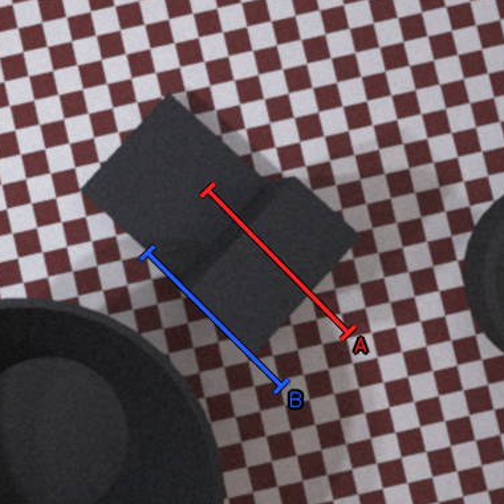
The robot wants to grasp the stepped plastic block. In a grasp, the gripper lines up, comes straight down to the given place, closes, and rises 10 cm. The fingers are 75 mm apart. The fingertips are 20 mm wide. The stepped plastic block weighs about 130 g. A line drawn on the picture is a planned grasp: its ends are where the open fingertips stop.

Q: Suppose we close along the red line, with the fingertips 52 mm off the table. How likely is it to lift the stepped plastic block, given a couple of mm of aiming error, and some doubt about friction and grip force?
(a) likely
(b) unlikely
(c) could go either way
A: a
